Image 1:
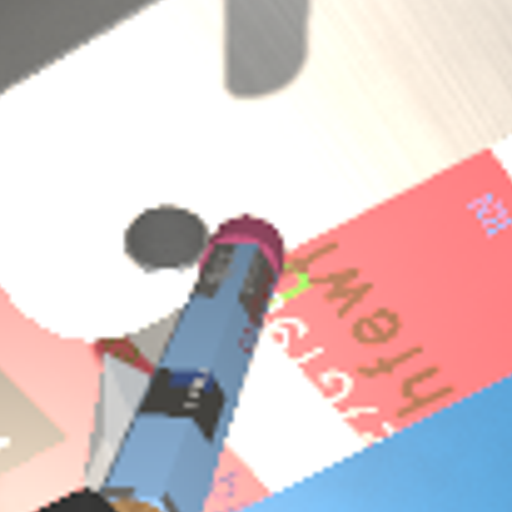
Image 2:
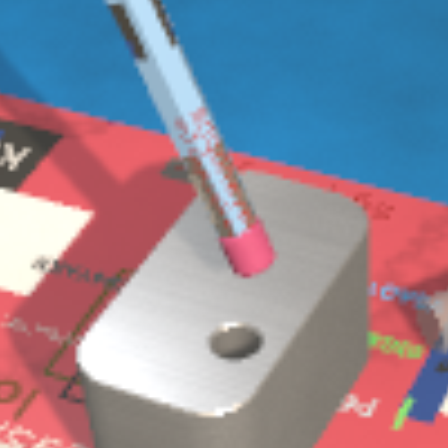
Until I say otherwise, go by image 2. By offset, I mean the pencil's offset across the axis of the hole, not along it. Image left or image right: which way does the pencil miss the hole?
Image right
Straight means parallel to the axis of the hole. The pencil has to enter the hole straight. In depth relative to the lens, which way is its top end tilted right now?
Away from the lens
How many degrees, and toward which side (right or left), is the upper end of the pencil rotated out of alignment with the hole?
18.3° to the left
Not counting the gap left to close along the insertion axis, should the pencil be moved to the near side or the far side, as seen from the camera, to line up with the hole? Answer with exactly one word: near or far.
near
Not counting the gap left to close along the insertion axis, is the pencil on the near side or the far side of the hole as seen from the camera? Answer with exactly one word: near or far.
far
